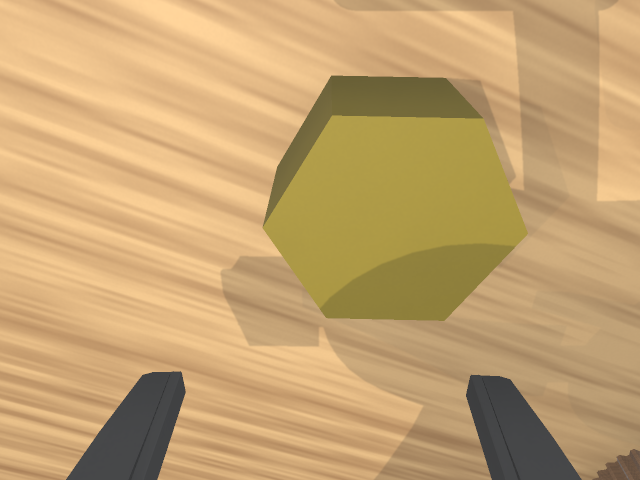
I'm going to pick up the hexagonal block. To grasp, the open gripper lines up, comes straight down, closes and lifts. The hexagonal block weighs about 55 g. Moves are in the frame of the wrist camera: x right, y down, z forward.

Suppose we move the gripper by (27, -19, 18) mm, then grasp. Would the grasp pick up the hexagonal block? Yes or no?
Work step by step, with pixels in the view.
Open fingertips: (308, 285) and (550, 287)
Their height above the table: 18 mm
Way in: clear.
The fingers overlap it by 15 mm from their tips.
They only catch its edge, so the first finger pushes it aside.
Answer: No
